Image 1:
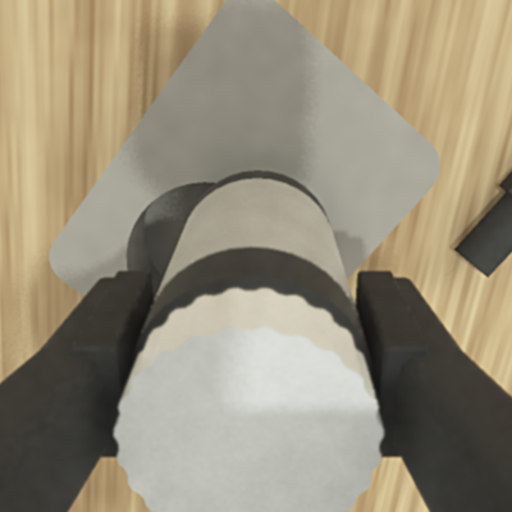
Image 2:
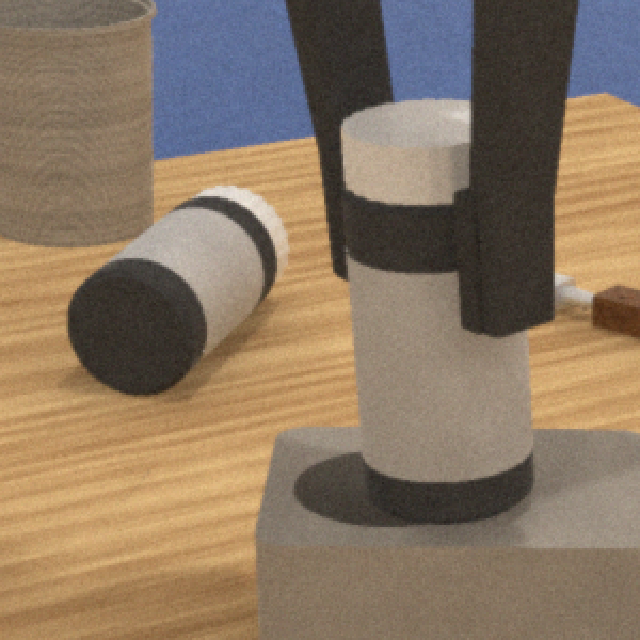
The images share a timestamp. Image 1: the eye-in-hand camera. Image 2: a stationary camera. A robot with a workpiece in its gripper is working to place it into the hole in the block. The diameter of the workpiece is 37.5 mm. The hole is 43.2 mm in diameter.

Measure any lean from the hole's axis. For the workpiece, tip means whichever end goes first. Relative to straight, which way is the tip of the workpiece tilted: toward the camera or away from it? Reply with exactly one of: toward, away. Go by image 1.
toward

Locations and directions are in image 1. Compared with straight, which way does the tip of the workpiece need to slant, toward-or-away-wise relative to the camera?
Away from the camera

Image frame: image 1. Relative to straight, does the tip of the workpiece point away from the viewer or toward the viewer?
toward

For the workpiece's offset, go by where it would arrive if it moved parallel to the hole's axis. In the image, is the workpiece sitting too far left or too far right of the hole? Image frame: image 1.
Right

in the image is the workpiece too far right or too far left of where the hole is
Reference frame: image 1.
too far right

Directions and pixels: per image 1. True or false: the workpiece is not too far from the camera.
True

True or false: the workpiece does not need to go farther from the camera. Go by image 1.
False

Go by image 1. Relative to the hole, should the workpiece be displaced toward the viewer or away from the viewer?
Away from the viewer
